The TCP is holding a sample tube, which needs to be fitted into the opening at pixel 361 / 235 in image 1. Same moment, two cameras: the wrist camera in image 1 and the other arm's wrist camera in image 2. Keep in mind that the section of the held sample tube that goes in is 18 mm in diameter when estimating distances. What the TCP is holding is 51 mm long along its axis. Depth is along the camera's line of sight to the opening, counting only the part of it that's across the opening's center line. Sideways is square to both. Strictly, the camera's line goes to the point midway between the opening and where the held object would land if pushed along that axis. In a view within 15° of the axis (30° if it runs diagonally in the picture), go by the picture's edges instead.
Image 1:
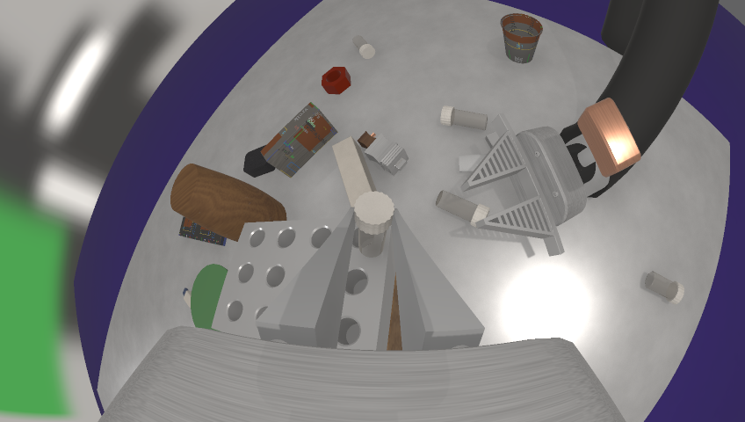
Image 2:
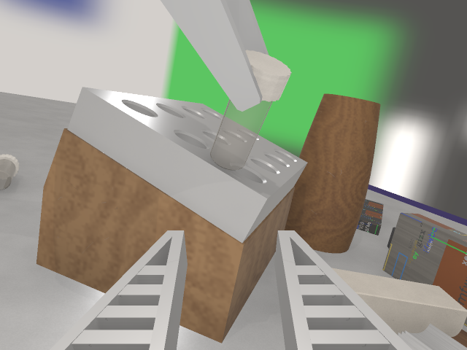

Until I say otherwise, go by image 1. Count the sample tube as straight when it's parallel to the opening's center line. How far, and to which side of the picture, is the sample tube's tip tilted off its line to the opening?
15.8° to the left
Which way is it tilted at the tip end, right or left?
left
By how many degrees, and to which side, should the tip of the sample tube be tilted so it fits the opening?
15.8° to the right
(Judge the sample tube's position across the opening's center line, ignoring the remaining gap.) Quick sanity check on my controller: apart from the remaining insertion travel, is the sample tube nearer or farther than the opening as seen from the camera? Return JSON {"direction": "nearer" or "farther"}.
{"direction": "nearer"}
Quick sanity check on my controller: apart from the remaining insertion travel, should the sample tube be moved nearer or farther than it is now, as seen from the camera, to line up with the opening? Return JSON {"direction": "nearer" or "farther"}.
{"direction": "farther"}
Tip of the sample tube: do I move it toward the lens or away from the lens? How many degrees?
Toward the lens, 12.4°
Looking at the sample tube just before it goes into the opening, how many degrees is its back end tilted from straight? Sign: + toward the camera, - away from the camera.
+12.4°
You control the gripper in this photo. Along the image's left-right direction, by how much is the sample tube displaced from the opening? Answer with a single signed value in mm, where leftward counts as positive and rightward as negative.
-1.1 mm
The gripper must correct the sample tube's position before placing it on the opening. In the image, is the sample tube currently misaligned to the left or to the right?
To the right
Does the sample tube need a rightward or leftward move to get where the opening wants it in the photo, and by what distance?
Leftward, 1.1 mm
